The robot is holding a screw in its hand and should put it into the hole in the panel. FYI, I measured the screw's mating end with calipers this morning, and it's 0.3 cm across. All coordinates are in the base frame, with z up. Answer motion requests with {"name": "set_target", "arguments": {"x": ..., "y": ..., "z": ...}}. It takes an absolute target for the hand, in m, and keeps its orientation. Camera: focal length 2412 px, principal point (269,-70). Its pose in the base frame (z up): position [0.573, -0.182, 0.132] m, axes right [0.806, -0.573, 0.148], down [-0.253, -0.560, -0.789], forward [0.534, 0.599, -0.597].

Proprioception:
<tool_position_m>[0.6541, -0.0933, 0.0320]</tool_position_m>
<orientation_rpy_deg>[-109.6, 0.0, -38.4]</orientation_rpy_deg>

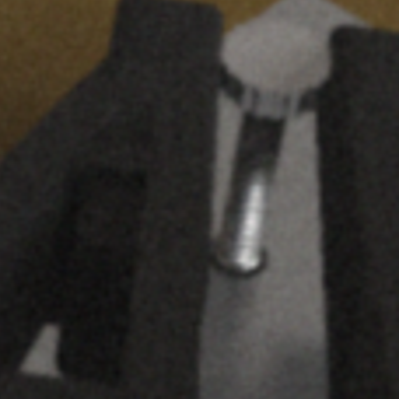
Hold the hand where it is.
{"name": "set_target", "arguments": {"x": 0.6541, "y": -0.0933, "z": 0.0320}}
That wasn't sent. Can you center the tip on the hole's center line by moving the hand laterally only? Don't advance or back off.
{"name": "set_target", "arguments": {"x": 0.6541, "y": -0.0933, "z": 0.0320}}
